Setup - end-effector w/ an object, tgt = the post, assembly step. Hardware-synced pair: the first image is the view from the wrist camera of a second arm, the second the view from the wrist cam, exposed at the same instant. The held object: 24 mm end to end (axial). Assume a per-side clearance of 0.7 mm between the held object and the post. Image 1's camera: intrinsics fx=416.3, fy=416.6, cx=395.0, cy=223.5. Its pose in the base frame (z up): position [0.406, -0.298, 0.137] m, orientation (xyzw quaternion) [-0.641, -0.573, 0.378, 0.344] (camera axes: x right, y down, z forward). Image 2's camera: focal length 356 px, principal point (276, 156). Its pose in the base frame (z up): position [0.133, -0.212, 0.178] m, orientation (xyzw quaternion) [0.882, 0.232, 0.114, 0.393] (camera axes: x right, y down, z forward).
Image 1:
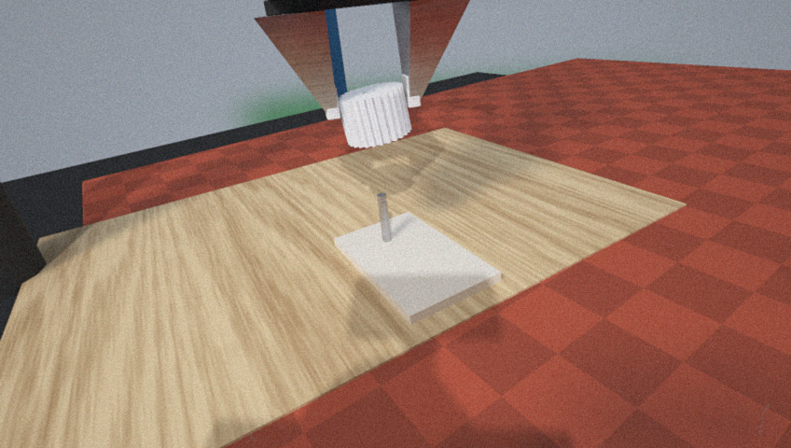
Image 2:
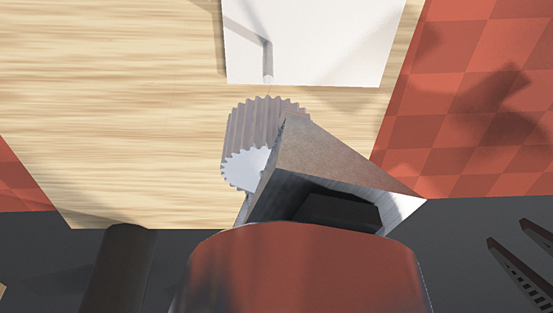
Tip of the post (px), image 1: (381, 194)
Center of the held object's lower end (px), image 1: (379, 135)
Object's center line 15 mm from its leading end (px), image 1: (373, 108)
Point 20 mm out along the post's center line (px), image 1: (377, 162)
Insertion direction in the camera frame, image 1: [0.09, 0.87, 0.48]
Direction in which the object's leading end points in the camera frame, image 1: [0.21, 0.85, 0.48]
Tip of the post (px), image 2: (268, 79)
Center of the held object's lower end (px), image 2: (270, 125)
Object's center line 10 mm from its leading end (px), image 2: (269, 145)
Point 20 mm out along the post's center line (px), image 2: (268, 106)
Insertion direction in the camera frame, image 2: [-0.02, -0.75, 0.66]
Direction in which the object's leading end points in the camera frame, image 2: [0.04, -0.82, 0.58]
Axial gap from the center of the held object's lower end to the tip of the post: 35.1 mm
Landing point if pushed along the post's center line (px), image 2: (269, 75)
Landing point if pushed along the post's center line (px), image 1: (386, 194)
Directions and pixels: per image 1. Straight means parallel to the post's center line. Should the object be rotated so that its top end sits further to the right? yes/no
yes
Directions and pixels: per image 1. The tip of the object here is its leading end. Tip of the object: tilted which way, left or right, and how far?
7° to the right
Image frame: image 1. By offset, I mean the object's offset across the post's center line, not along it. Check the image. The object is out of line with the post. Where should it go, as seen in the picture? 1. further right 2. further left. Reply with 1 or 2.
2
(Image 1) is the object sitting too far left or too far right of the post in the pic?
too far right
